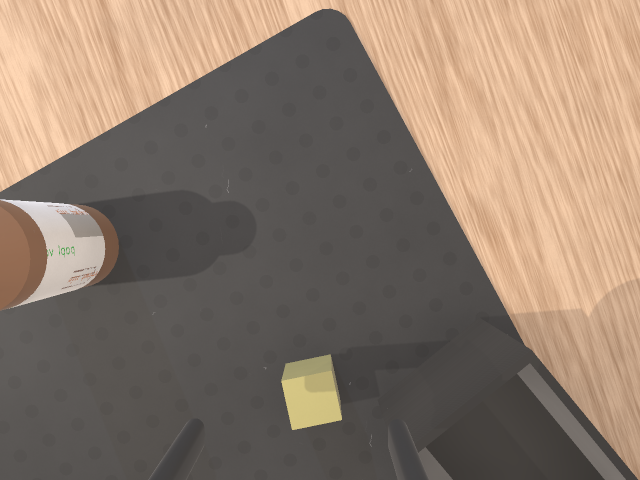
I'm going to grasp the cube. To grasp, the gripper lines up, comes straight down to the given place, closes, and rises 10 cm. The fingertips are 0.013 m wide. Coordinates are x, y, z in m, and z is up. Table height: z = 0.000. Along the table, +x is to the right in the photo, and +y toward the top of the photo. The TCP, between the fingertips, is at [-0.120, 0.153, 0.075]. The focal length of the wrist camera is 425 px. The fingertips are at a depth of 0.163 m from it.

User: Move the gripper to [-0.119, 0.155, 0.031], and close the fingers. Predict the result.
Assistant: The fingers miss it, and close on air.
